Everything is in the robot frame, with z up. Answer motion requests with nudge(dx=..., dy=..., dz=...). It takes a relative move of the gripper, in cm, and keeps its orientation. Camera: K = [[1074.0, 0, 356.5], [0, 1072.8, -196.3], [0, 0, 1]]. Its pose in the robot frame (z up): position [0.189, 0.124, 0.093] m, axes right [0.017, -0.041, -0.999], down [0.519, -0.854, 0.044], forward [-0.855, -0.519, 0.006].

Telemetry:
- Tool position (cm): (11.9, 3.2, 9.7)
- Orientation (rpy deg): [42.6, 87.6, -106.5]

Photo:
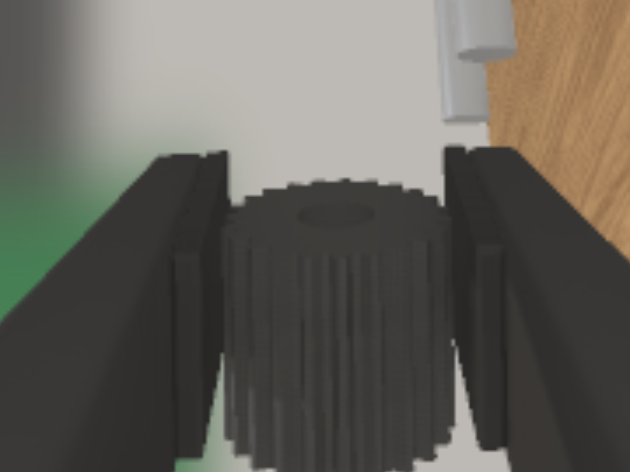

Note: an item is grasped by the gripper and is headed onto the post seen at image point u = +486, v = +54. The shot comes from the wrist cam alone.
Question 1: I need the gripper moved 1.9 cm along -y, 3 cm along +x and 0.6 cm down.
nudge(dx=3.0, dy=-1.9, dz=-0.6)
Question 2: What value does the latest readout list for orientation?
[42.6, 87.6, -106.5]
